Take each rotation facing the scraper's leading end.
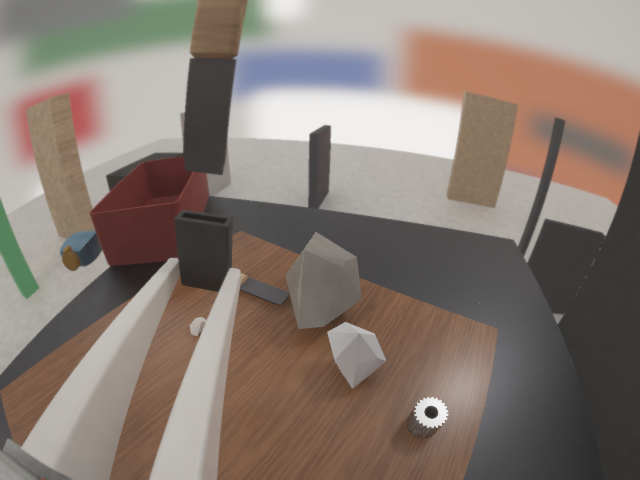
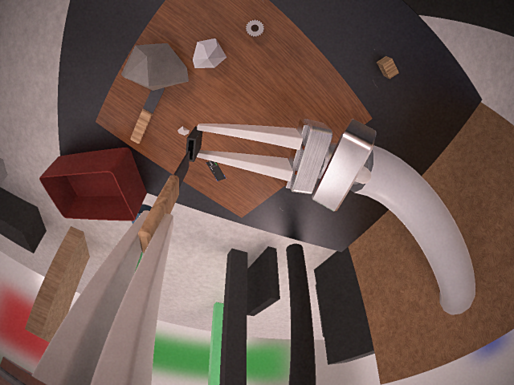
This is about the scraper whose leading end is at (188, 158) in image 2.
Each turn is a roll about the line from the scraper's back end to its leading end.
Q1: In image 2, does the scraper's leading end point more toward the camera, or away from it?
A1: away
